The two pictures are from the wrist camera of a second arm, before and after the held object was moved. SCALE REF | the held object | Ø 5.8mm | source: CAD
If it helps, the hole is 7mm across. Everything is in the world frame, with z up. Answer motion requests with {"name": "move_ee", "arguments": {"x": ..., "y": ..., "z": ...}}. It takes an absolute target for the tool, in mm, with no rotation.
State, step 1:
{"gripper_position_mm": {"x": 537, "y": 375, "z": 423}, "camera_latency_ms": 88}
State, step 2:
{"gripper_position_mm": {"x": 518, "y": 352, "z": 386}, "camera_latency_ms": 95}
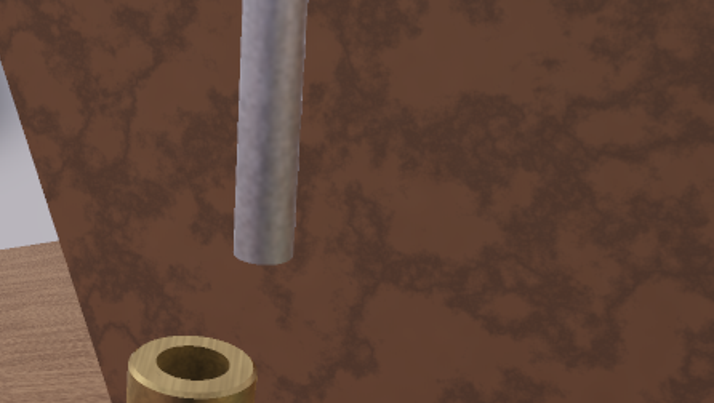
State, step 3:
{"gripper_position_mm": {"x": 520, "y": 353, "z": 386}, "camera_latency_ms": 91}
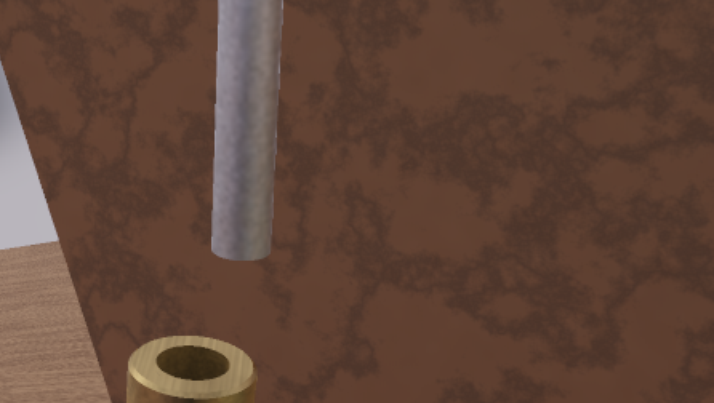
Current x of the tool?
520
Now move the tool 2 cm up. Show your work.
Now at {"x": 520, "y": 353, "z": 386}
Move by {"x": 0, "y": 0, "z": 20}
x: 520 + 0 = 520
y: 353 + 0 = 353
z: 386 + 20 = 406
Answer: {"name": "move_ee", "arguments": {"x": 520, "y": 353, "z": 406}}
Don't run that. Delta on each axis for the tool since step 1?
{"x": -17, "y": -22, "z": -37}
